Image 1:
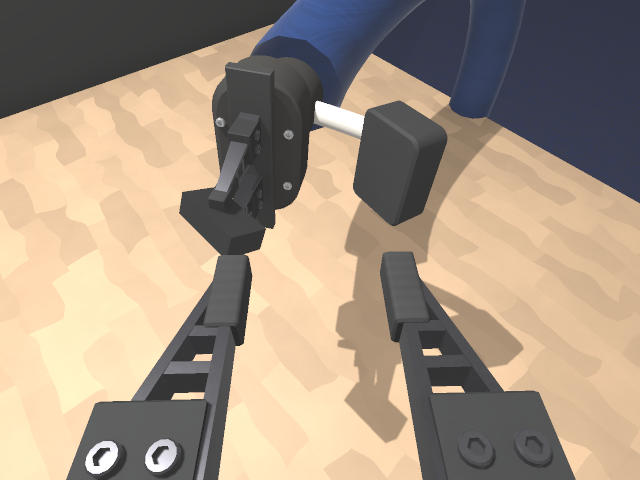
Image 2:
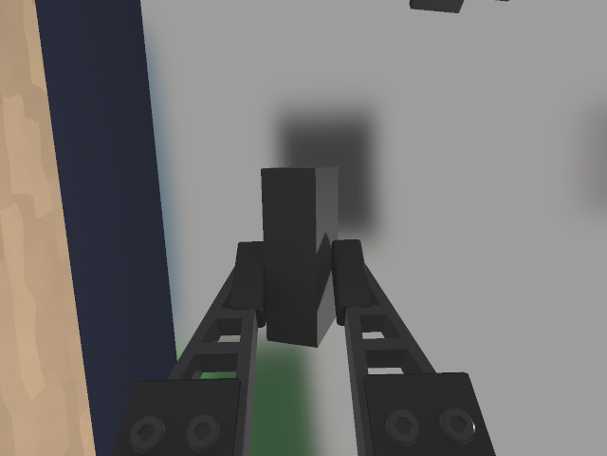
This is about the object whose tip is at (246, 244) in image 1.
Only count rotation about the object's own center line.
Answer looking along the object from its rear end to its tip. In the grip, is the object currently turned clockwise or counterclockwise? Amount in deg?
Counterclockwise, 19°
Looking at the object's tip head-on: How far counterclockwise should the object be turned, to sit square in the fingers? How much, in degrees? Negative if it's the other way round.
+19
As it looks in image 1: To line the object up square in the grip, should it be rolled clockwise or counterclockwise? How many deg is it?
Counterclockwise, 19°
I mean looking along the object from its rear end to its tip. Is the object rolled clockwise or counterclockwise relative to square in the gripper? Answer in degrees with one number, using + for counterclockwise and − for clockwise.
+19
